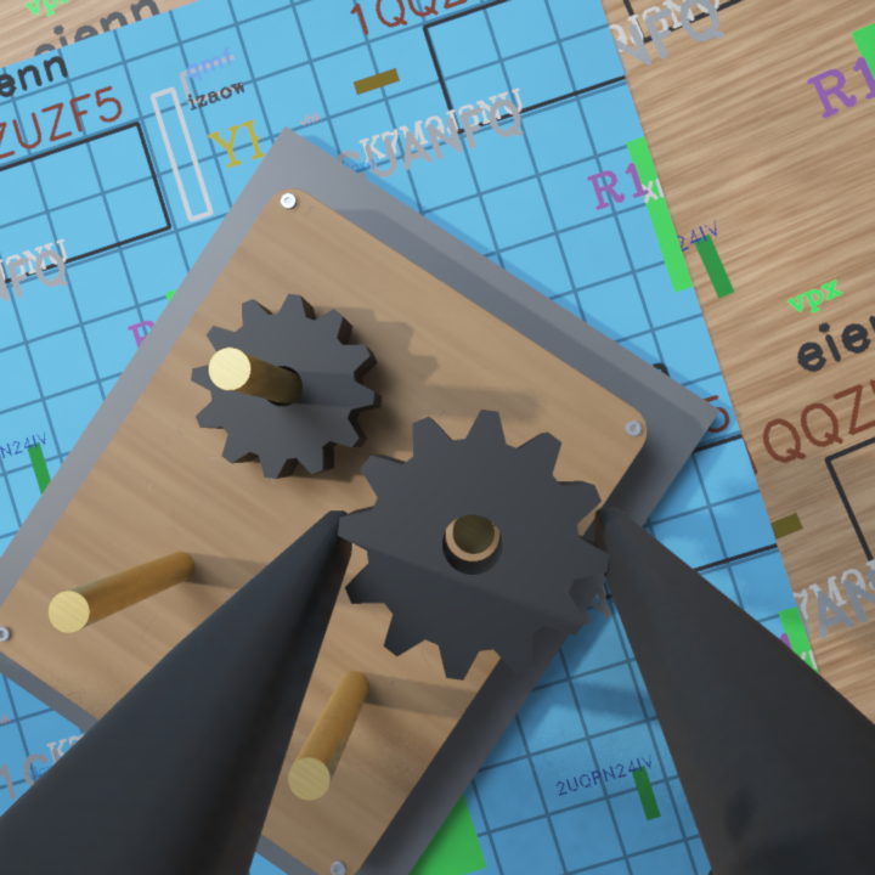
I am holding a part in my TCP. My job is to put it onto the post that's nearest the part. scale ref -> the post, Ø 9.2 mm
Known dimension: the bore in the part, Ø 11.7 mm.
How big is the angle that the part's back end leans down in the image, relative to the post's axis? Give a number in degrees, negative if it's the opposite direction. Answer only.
0
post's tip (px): (473, 532)
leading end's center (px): (472, 534)
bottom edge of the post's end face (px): (473, 554)
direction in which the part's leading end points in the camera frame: [0.05, 0.01, 1.00]

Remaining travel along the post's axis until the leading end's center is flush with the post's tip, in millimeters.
Can't tell exactly from nearly end-on: roughly 0 to 11 mm. A side view would settle it.
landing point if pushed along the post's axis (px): (472, 533)
